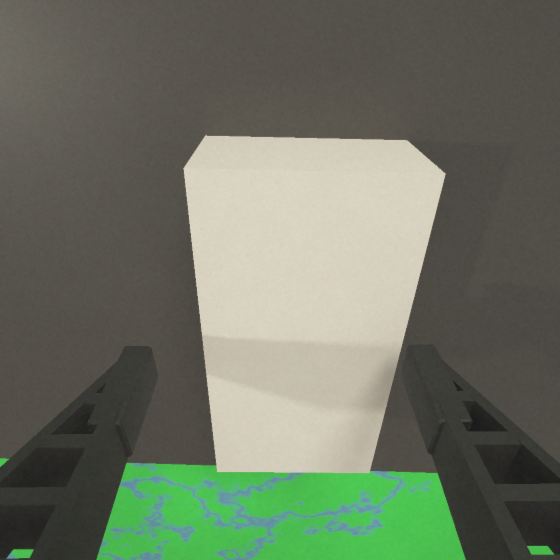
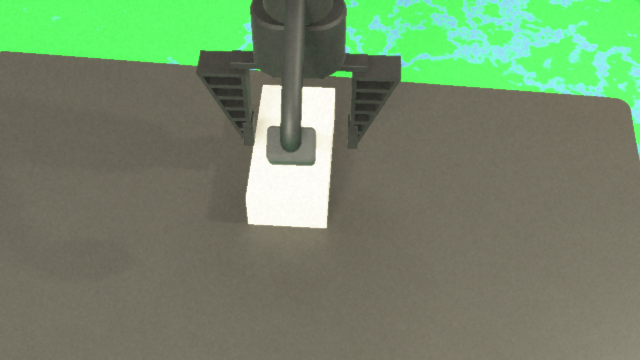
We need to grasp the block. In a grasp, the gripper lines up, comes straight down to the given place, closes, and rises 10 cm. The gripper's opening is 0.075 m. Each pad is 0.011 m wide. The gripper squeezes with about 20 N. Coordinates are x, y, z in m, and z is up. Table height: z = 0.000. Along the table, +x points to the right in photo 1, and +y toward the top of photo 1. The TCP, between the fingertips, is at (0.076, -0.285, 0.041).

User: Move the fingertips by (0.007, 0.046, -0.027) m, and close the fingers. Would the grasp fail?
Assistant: No

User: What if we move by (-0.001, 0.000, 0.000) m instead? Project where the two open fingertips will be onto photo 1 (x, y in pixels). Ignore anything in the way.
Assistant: (153, 362) and (401, 360)

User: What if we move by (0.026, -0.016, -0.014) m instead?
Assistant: (248, 367) and (459, 365)
